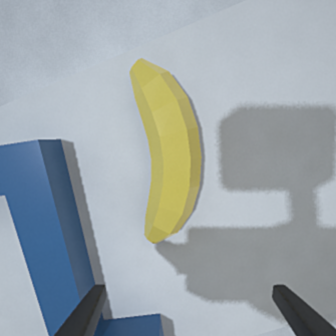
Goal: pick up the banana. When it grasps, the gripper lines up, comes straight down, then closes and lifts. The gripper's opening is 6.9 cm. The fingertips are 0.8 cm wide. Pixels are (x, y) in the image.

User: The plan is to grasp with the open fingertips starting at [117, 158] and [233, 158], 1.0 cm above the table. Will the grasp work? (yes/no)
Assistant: yes
